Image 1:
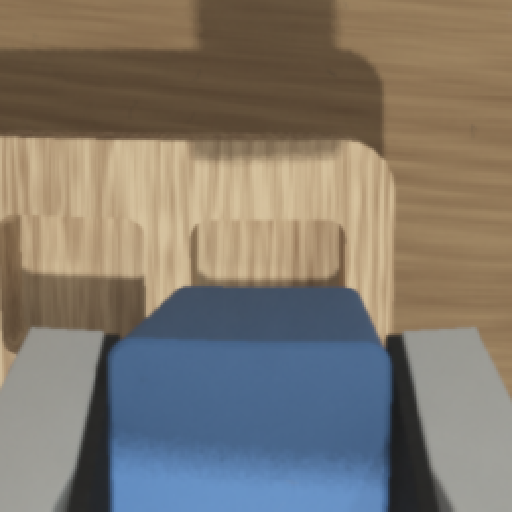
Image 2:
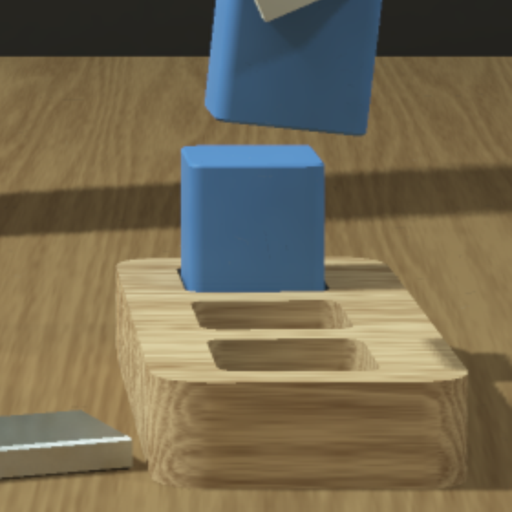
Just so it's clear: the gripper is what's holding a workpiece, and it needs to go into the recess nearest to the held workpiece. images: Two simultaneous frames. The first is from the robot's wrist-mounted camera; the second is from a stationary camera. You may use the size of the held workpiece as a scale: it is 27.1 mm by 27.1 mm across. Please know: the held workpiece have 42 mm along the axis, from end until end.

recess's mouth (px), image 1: (267, 294)
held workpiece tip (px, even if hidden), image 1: (266, 378)
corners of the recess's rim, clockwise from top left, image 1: (190, 219), (345, 218), (343, 364), (192, 364)
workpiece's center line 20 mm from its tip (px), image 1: (258, 415)
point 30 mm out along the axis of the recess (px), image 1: (266, 341)
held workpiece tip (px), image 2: (283, 121)
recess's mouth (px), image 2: (291, 354)
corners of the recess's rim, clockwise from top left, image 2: (204, 338), (361, 338), (382, 371), (218, 371)
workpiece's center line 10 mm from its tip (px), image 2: (289, 67)
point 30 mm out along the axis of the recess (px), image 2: (291, 192)
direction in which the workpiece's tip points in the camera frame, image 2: [-0.10, 0.99, 0.08]
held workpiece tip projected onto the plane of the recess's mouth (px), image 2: (283, 354)
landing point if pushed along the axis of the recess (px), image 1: (268, 301)

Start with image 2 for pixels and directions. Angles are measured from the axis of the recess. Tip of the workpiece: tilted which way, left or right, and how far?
6° to the left

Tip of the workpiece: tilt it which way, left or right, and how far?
6° to the right

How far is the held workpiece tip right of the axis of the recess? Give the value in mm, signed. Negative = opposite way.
-1

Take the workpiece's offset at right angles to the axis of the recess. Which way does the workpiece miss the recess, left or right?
left
